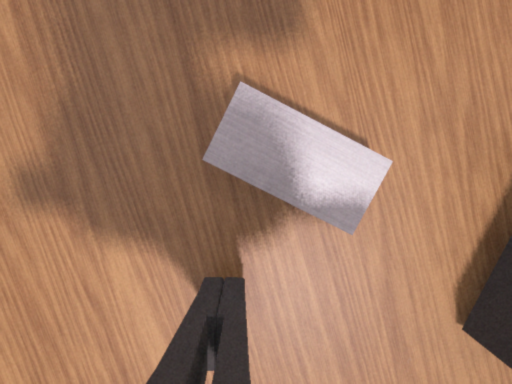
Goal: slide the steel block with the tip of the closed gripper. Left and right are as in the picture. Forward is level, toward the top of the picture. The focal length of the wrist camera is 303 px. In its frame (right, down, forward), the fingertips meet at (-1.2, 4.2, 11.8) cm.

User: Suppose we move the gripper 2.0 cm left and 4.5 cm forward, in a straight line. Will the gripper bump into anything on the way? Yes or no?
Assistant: No

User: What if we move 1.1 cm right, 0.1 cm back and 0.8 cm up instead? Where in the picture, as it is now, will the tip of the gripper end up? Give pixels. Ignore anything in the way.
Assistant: (252, 313)

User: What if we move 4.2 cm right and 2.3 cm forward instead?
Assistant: (332, 241)
